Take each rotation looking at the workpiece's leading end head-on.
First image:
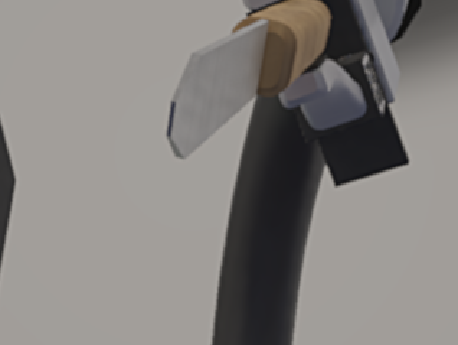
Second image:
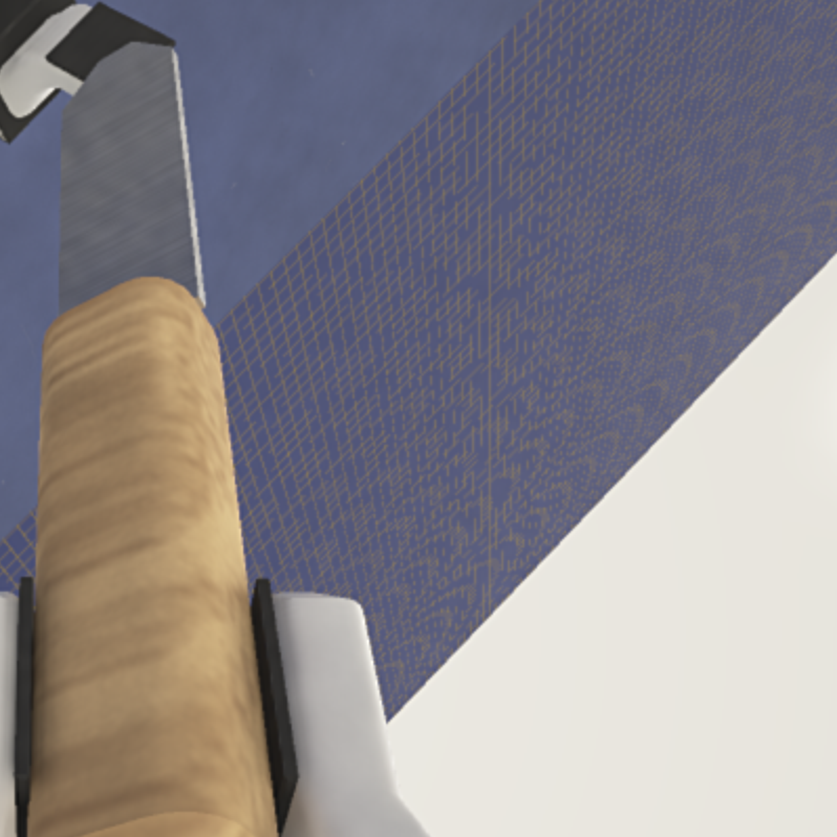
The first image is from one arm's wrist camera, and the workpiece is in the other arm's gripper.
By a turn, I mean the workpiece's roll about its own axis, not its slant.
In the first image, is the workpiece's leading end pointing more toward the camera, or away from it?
toward
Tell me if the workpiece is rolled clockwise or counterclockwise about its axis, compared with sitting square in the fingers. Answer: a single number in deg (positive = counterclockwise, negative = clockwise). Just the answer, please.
-32
